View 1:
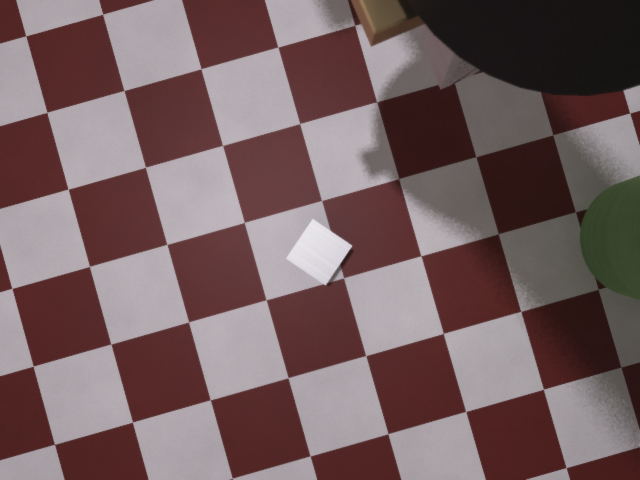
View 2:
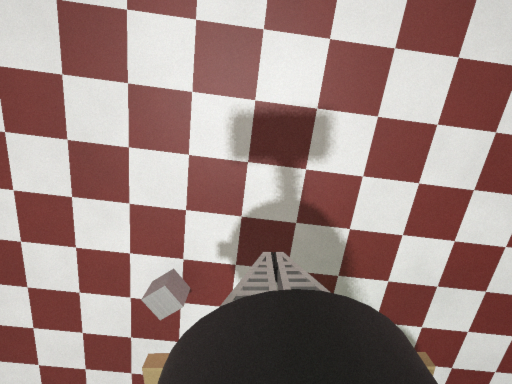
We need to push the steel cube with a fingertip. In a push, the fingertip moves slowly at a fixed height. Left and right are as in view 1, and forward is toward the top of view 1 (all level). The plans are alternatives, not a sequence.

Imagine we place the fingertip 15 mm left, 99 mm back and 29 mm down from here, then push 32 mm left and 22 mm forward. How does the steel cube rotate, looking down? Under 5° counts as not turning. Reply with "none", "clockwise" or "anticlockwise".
clockwise

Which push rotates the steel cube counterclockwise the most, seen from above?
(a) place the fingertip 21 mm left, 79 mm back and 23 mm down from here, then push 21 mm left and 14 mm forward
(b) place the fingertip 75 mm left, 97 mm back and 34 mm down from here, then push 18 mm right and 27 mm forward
(a)

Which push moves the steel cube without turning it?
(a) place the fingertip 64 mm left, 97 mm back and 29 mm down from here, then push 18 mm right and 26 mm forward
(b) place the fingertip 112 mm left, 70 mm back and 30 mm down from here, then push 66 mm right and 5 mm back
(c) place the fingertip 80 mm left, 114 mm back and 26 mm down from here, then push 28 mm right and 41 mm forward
(c)

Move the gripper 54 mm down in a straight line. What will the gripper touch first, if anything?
The table
